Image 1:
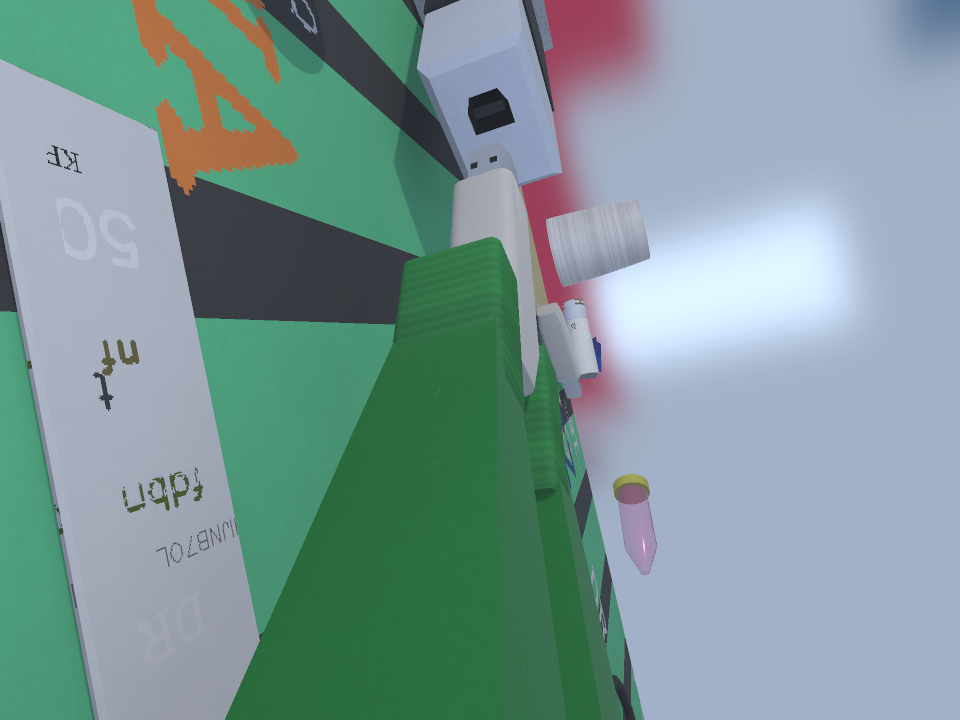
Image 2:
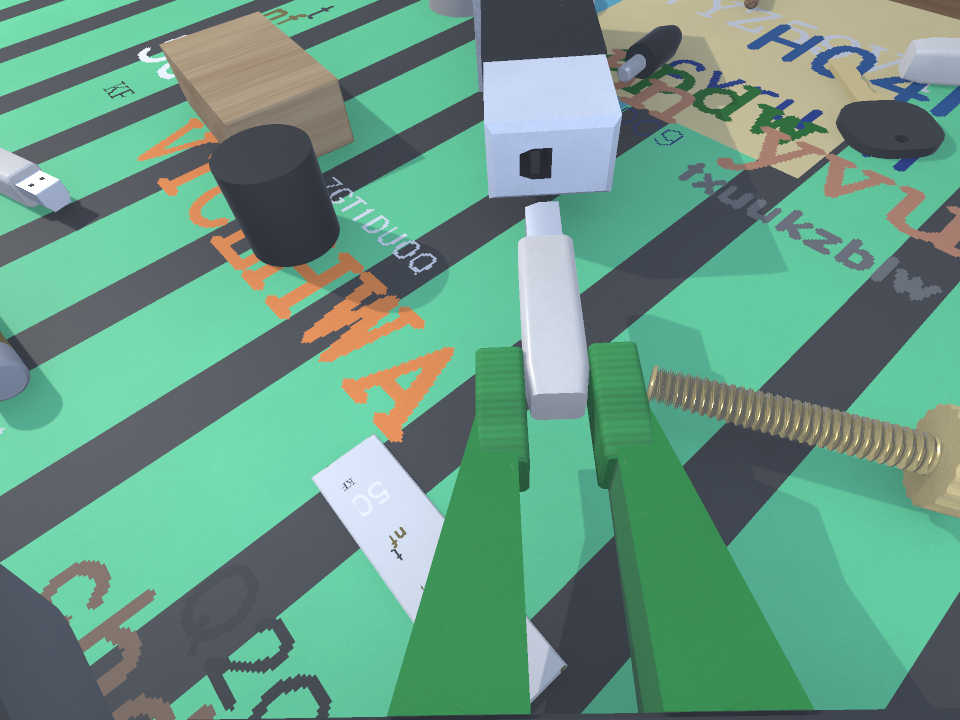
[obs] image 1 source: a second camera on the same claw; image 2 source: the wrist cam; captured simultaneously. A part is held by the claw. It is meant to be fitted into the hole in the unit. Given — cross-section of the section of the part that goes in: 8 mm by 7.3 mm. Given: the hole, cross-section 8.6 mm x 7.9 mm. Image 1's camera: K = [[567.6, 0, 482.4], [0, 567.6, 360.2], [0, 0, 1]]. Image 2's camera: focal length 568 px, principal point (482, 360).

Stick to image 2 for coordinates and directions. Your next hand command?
It's lined up and straight, so guide it straight in.
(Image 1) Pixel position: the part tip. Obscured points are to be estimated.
(490, 163)
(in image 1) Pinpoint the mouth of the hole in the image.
(489, 111)
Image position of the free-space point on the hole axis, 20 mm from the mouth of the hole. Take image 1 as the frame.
(490, 164)
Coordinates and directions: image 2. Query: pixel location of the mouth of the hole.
(535, 164)
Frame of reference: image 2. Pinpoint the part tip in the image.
(541, 215)
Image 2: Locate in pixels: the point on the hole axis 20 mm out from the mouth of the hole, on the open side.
(541, 217)
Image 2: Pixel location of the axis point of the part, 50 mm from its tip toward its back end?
(558, 404)
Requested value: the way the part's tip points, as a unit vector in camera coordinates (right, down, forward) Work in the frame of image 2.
[0.00, -0.81, 0.59]
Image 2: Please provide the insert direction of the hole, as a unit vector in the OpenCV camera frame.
[-0.01, -0.81, 0.59]
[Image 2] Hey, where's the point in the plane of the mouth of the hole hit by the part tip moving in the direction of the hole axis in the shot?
(536, 164)
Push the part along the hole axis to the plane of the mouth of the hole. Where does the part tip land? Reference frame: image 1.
(489, 112)
